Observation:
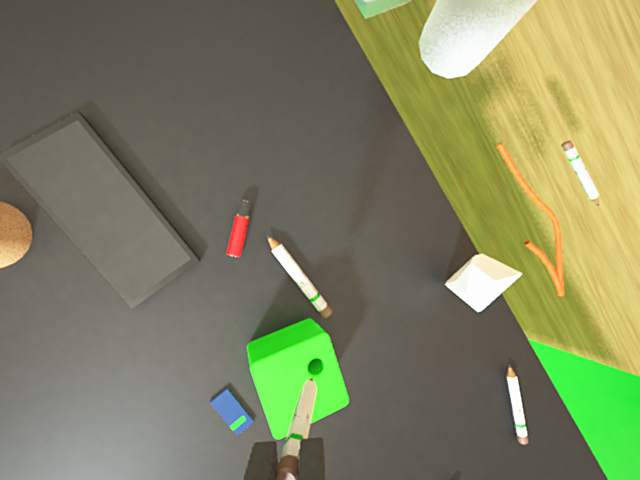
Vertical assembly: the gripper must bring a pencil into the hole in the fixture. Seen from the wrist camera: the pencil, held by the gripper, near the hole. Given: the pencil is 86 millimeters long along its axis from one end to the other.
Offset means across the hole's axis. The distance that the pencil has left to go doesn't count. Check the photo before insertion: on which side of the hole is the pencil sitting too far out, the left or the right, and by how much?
The left, 8.5 mm
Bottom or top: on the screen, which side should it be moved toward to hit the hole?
bottom
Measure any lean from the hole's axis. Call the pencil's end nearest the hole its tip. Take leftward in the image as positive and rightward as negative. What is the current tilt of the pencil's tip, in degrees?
-21°
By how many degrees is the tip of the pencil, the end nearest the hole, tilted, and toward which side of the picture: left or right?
21° to the right
